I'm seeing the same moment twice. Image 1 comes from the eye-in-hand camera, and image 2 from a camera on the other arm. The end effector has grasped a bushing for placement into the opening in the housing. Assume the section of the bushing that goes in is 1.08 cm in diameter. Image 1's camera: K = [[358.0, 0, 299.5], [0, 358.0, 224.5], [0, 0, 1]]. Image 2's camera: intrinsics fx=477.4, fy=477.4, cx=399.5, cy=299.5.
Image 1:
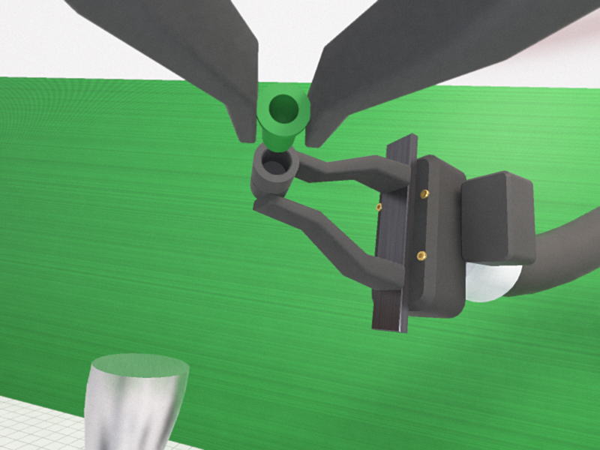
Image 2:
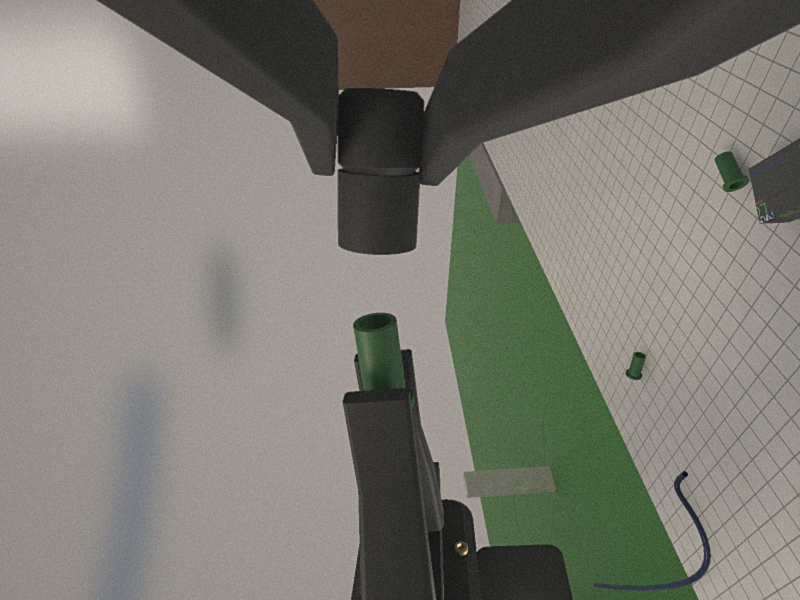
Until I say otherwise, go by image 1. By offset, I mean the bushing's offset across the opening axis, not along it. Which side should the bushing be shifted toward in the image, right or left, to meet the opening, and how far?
Right, 1.7 mm
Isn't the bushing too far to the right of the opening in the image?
No
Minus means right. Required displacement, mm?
-1.7 mm
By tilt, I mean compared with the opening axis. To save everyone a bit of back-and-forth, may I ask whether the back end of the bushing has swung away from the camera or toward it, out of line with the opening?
Toward
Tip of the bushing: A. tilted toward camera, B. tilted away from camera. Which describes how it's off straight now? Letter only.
B
